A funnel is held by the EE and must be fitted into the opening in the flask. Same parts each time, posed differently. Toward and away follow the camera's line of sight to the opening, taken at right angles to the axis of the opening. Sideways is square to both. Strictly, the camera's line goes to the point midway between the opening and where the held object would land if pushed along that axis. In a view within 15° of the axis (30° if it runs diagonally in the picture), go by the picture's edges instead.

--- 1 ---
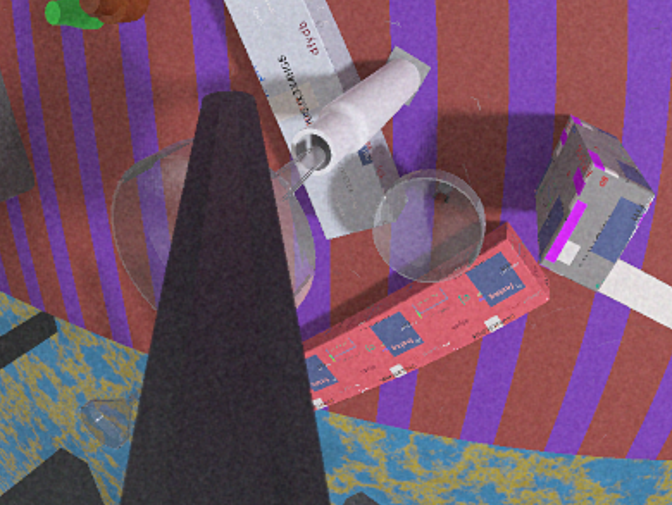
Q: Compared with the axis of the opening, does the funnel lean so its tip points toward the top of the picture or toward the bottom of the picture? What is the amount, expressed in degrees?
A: 0°
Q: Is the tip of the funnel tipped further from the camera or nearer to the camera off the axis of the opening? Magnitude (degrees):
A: 0°
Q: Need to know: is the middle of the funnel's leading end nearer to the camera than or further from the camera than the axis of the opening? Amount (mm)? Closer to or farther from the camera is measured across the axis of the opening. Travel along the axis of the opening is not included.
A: 1.1 mm nearer
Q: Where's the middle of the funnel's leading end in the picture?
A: [316, 155]
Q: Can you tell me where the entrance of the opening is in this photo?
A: [313, 152]

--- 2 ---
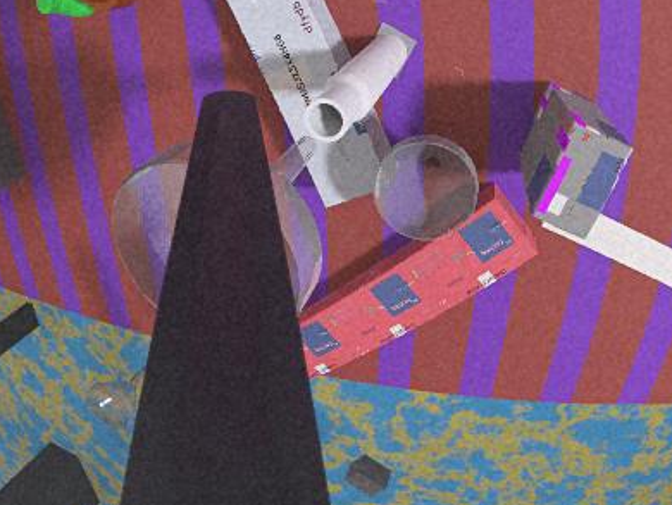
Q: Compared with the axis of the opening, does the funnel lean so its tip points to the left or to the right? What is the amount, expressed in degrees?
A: 0°
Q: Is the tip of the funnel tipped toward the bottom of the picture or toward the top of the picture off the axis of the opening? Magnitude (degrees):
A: 0°
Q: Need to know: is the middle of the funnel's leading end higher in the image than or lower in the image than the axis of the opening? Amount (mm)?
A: 1.6 mm lower
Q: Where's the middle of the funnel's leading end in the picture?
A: [307, 145]
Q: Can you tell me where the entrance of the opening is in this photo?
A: [325, 120]

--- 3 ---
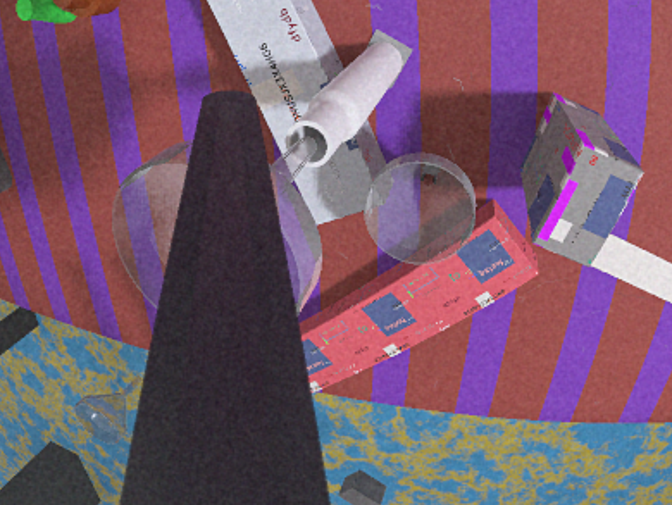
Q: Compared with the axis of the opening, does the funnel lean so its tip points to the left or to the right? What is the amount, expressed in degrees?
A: 0°
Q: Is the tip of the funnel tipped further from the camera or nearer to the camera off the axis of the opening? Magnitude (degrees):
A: 0°
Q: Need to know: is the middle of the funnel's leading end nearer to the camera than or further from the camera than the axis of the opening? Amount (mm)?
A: 0.0 mm
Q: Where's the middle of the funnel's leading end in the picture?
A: [307, 145]
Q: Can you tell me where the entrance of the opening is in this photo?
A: [308, 144]

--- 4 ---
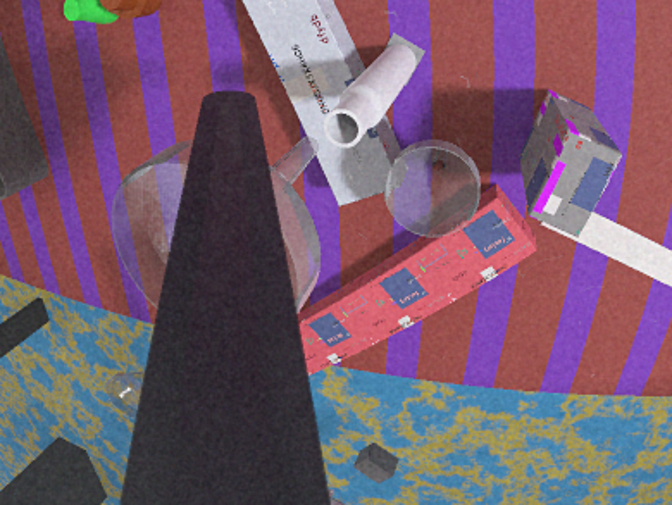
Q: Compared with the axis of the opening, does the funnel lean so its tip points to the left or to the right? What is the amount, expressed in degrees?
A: 0°
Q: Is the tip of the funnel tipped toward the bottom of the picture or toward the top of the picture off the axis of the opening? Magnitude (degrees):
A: 0°
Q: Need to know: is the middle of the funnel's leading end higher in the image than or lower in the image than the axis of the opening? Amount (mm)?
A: 7.9 mm higher
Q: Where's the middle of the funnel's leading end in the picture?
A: [309, 145]
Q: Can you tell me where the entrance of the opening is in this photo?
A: [342, 128]

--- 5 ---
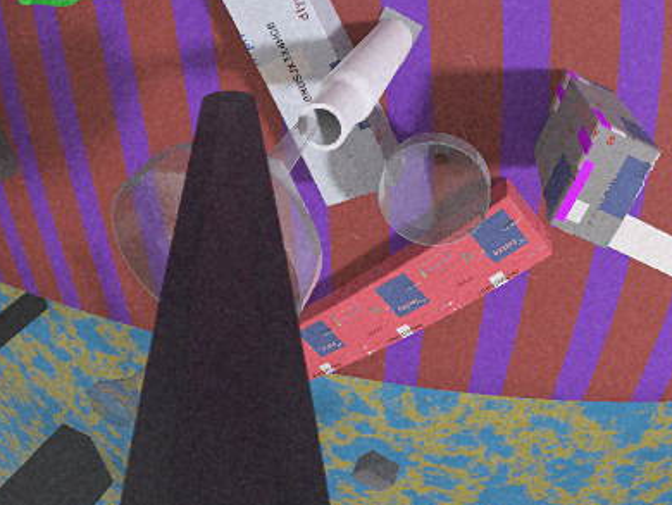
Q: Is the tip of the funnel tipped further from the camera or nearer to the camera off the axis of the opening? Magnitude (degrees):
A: 3° nearer
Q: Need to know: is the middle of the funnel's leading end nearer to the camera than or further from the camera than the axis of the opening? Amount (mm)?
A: 2.1 mm further
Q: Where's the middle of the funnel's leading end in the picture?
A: [308, 124]
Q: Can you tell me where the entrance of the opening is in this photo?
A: [321, 127]

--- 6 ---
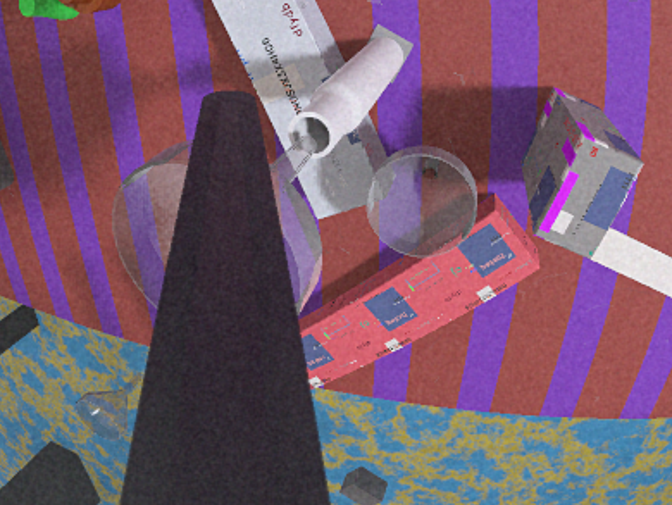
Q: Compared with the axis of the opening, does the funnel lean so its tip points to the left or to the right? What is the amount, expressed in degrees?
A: 0°
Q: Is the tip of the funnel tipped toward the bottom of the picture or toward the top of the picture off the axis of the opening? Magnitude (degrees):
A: 0°
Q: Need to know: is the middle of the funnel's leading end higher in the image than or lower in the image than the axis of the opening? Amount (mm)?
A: 1.8 mm lower
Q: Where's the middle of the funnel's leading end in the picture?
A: [307, 144]
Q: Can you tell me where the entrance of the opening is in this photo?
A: [311, 135]

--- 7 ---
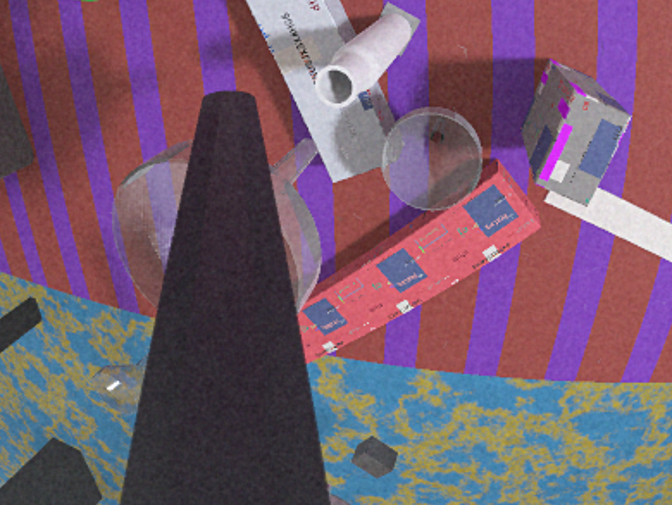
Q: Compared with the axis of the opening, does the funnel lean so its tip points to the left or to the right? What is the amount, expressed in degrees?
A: 0°
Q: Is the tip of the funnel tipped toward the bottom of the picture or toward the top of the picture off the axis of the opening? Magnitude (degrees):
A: 1° down
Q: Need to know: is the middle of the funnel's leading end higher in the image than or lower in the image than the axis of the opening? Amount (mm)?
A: 10.3 mm lower
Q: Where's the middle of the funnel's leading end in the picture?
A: [308, 147]
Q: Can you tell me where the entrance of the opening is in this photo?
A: [335, 86]

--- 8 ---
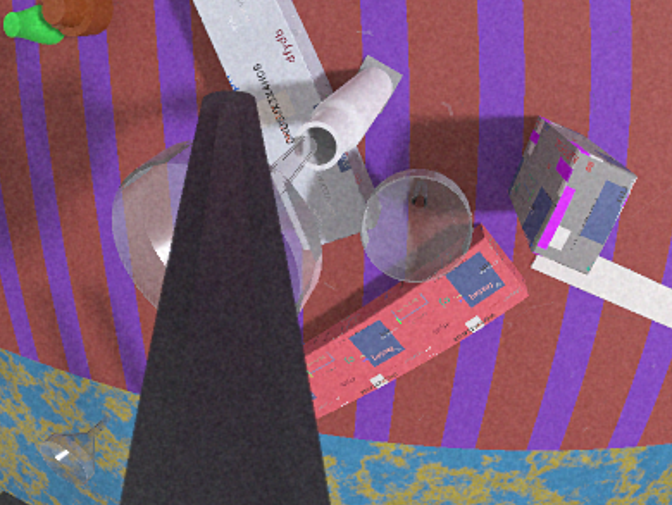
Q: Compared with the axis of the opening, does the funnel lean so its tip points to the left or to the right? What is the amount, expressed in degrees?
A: 4° right
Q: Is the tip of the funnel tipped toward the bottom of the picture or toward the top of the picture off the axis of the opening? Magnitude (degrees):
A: 7° up
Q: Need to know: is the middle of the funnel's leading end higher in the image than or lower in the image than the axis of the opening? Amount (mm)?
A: 0.0 mm
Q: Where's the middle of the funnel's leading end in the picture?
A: [307, 145]
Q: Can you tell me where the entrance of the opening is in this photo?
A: [317, 146]
